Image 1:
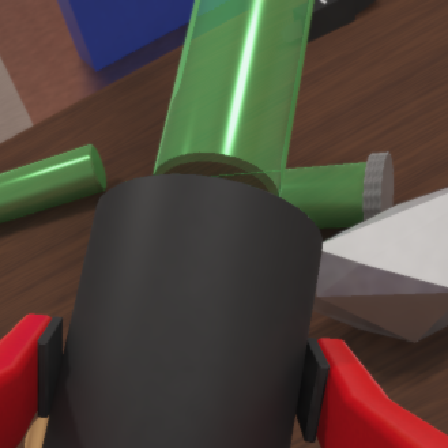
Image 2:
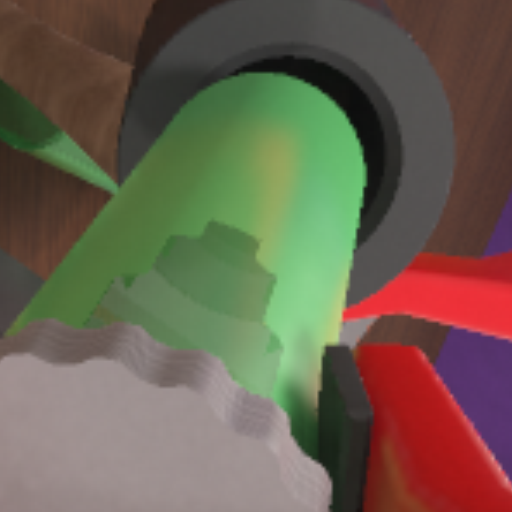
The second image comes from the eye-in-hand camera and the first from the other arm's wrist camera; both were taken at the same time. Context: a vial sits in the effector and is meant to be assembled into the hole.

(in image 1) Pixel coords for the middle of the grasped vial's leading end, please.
x=213, y=199
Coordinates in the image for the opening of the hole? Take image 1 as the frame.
x=207, y=233
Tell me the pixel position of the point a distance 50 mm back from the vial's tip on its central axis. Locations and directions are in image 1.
x=251, y=14
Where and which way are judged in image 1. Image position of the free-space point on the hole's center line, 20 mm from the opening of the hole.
x=224, y=142
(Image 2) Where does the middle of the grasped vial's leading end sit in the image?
x=259, y=177
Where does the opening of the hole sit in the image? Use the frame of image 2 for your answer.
x=283, y=163
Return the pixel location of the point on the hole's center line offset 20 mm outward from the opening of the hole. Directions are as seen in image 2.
x=291, y=198
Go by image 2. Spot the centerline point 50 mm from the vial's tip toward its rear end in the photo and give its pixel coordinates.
x=214, y=278
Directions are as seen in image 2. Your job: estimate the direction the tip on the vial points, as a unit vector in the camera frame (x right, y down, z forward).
[0.21, -0.40, 0.89]
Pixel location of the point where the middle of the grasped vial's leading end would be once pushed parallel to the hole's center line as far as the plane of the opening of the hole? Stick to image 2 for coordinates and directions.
x=257, y=162
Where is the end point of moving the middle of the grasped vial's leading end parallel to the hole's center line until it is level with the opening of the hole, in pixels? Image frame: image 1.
x=205, y=240
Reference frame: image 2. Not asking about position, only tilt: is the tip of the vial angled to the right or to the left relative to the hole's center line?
Right
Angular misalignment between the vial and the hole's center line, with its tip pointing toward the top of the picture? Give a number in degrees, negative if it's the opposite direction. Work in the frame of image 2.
-1
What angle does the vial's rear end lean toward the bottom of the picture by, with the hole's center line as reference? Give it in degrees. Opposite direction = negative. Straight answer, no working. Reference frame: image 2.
-1
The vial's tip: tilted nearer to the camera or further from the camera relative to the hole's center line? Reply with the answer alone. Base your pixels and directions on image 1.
Nearer
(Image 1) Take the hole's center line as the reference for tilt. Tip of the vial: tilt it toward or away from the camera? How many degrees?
Away, 7°
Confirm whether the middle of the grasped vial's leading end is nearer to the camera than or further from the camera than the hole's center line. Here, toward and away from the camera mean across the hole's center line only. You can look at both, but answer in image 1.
Further
